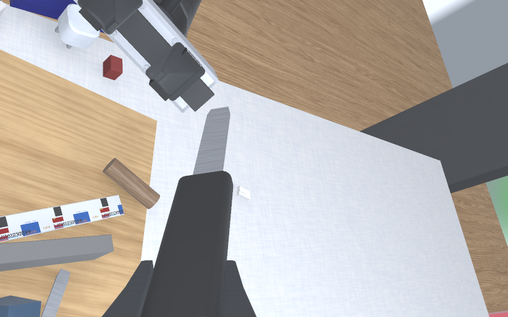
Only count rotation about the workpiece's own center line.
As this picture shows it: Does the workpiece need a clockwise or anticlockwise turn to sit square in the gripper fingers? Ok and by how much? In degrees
10° clockwise
